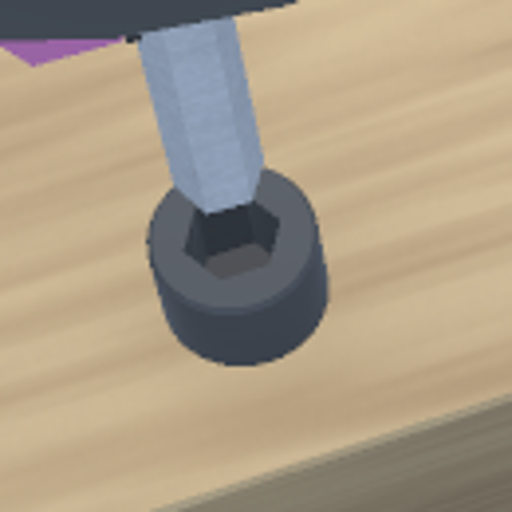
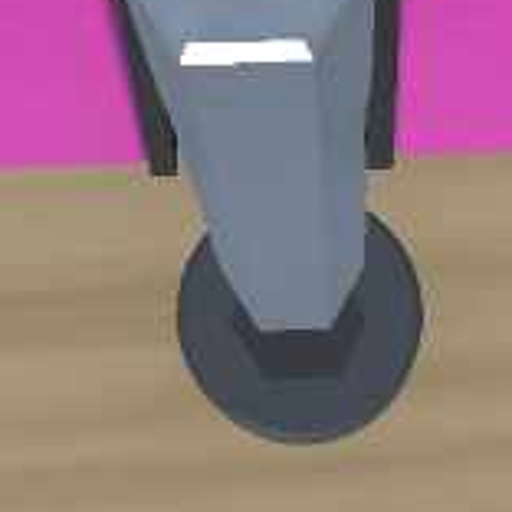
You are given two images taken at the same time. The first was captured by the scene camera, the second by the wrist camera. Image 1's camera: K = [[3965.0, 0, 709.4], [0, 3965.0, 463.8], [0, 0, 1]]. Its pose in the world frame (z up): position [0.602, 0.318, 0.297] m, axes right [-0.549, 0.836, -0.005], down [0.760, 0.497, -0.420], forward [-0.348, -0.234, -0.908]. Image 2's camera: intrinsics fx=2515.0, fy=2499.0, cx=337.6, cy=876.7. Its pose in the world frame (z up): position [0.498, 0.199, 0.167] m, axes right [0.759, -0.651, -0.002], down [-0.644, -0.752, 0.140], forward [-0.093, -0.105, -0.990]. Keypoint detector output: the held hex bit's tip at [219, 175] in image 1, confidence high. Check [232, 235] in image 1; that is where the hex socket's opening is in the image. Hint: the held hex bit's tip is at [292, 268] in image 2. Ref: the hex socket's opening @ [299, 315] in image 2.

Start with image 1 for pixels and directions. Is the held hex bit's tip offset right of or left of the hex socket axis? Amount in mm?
right, 0.1 mm
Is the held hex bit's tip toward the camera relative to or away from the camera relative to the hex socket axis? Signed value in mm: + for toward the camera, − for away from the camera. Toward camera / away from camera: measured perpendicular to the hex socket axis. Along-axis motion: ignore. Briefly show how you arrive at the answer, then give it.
Leading end at [219, 175], hex socket at [232, 235]
Gap along the axis ≈ 11.6 mm
Pushed straight in, it lands at [237, 249]
Its miss has a component of 14.7 px toward the camera
Scale that way ≈ 11.6 px/mm
Offset = 14.7 / 11.6 = 1.3 mm
Answer: 1.3
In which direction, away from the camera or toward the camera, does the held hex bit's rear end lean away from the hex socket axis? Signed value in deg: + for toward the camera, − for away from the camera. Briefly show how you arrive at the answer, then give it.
Leading end at [219, 175]
20 mm back along its center line: [188, 43]
If it were straight, that would be at [185, 33]
The difference has a component of 10.6 px toward the camera
At about 12.52 px/mm, that's 10.6 / 12.52 = 0.8 mm
Its rear end leans asin(0.8 / 20) = 2° that way, so its leading end points away from the camera
Answer: 2
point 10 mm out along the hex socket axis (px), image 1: [216, 171]
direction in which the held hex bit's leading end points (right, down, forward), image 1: [-0.01, 0.38, 0.92]
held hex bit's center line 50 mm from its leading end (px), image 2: [253, 15]
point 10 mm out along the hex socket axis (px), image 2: [295, 298]
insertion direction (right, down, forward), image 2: [0.00, -0.14, 0.99]
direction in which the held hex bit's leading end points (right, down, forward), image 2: [0.00, -0.10, 1.00]
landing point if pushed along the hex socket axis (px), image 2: [297, 290]
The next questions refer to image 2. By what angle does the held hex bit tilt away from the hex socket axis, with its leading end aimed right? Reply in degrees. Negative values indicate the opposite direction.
0
